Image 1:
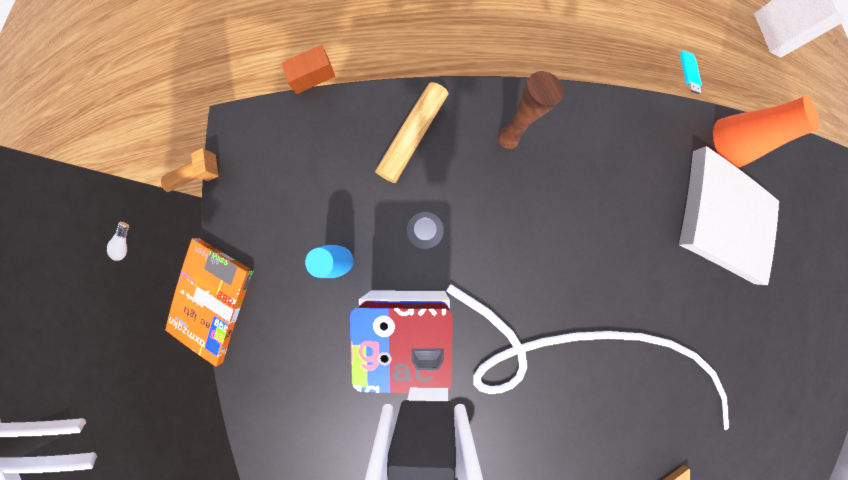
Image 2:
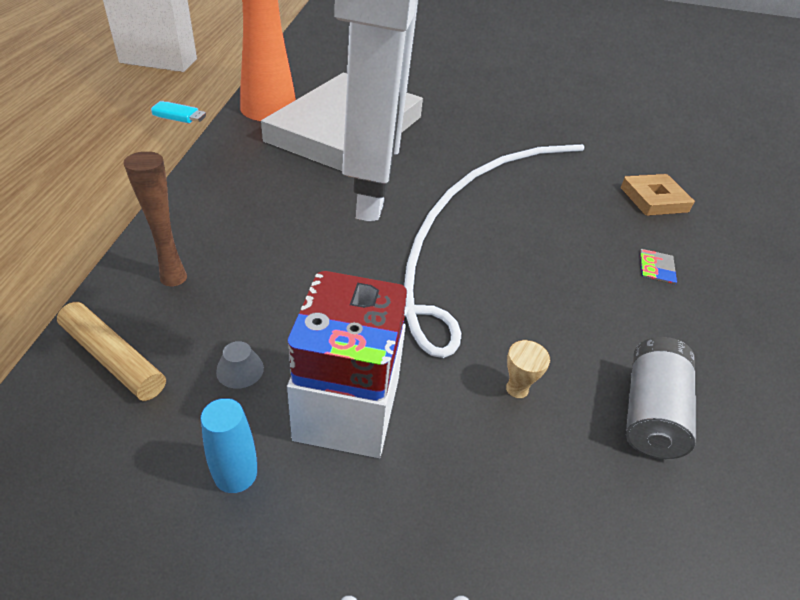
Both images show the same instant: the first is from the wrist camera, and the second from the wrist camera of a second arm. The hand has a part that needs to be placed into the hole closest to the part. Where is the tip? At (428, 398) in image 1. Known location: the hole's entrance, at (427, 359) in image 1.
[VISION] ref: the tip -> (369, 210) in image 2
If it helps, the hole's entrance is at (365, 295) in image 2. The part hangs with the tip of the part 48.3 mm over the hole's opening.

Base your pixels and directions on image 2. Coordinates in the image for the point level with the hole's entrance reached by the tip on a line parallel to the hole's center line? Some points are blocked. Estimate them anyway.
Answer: (365, 295)

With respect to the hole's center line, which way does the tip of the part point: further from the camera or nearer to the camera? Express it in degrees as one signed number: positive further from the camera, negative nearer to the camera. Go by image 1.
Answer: -2

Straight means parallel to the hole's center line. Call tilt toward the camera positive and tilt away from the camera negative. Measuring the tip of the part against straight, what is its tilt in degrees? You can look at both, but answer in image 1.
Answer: +2°

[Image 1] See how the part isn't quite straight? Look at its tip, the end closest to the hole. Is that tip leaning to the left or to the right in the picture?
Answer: Right

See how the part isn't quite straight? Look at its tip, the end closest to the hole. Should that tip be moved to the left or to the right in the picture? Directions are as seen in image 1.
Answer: Left

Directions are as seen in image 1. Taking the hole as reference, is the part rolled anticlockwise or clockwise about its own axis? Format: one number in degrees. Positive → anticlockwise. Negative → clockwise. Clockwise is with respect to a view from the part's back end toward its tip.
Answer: 0

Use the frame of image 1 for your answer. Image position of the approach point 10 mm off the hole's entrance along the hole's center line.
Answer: (427, 365)

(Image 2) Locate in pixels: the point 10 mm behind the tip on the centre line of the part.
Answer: (371, 191)

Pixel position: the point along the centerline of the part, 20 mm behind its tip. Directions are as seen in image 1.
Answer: (426, 425)

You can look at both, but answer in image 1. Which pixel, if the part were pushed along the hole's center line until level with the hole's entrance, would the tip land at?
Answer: (427, 359)

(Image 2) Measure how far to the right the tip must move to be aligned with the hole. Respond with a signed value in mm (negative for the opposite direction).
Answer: 0.0
